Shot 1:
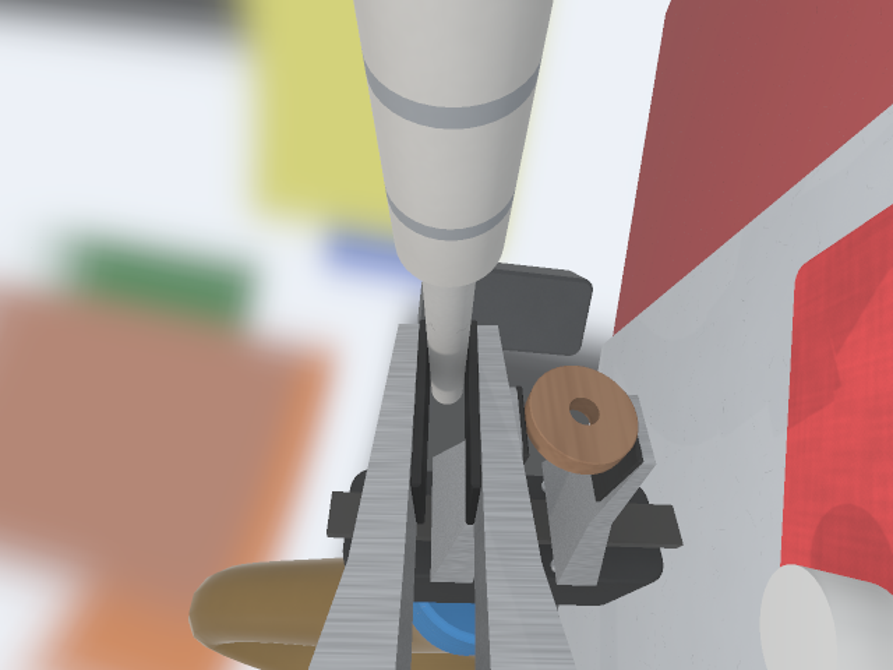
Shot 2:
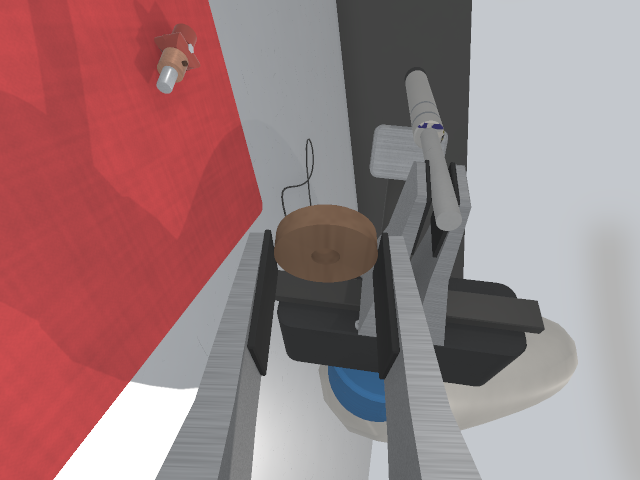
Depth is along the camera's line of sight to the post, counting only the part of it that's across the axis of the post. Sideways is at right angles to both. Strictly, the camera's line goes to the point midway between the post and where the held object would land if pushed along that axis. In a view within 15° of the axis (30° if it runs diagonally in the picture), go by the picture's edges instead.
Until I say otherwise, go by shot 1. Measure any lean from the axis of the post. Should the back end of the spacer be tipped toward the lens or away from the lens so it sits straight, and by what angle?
Away from the lens, 16.0°
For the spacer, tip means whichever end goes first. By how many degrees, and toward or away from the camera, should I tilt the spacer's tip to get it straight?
16.0 degrees, toward the camera.
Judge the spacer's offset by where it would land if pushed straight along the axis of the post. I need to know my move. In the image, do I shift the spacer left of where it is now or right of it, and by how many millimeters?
Left of it, 28.0 mm
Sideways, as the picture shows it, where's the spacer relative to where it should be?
Too far right
